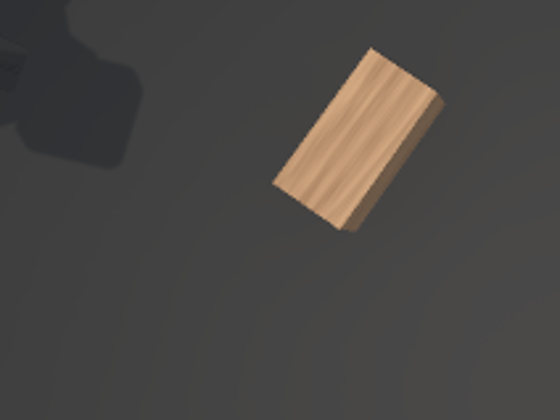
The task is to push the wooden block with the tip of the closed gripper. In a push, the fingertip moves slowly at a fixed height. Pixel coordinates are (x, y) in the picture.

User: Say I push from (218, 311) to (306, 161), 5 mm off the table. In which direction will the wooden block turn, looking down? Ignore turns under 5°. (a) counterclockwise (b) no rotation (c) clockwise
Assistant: c
